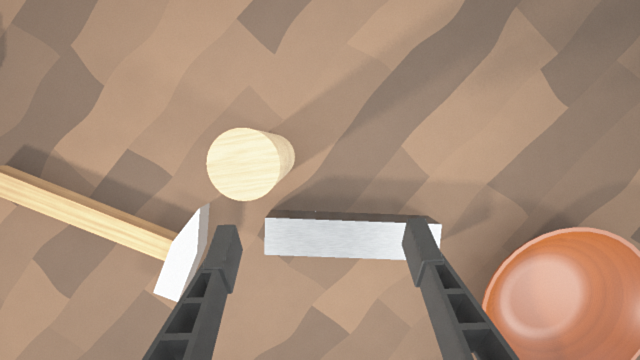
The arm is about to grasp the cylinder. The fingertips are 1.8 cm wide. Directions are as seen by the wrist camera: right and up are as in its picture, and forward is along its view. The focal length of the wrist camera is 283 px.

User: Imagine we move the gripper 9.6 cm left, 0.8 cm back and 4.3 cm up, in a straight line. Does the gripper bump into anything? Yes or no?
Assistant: Yes

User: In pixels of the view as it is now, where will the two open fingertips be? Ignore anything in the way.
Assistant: [42, 154] and [216, 148]

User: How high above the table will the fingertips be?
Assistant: 9.1 cm
